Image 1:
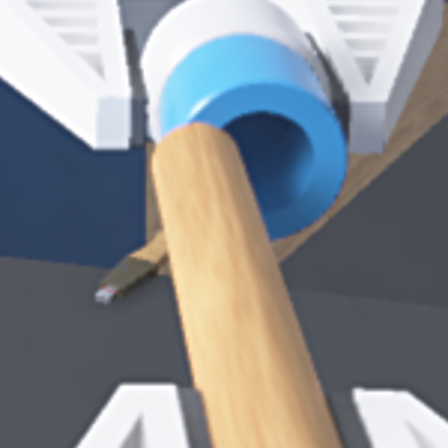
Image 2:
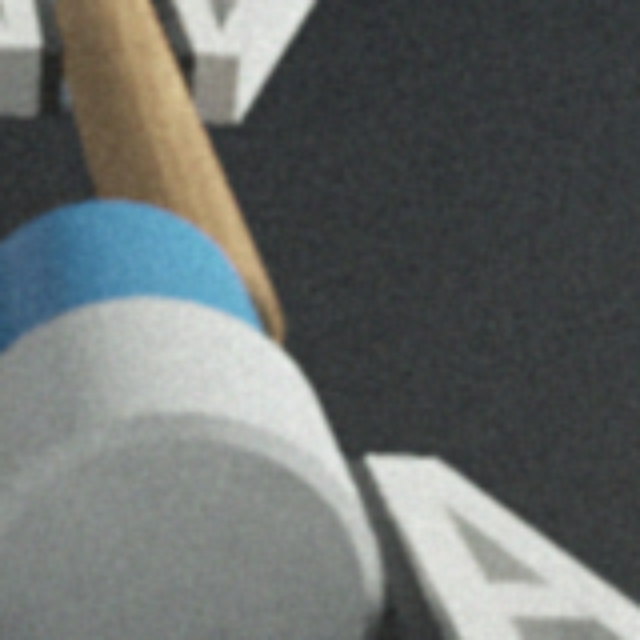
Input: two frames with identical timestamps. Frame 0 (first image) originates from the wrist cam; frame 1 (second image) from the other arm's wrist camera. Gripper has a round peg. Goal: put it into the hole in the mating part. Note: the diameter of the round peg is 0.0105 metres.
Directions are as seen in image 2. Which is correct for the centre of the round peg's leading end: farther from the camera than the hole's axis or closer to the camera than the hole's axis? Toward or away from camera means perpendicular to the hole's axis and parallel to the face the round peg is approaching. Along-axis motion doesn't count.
Farther
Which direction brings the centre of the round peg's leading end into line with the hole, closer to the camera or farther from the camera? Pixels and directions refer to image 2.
Closer
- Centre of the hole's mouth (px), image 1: (260, 162)
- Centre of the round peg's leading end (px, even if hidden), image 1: (195, 161)
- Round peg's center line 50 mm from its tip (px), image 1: (249, 358)
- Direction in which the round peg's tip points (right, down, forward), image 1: [0.04, -0.27, 0.96]
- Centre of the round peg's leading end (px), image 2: (211, 337)
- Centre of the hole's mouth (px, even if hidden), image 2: (104, 334)
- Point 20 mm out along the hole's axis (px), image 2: (77, 225)
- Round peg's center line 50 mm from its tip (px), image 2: (128, 98)
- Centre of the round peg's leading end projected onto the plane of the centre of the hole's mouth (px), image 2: (212, 338)
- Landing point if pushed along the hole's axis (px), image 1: (195, 161)
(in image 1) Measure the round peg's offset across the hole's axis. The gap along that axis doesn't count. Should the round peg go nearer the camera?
No
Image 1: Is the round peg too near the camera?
Yes
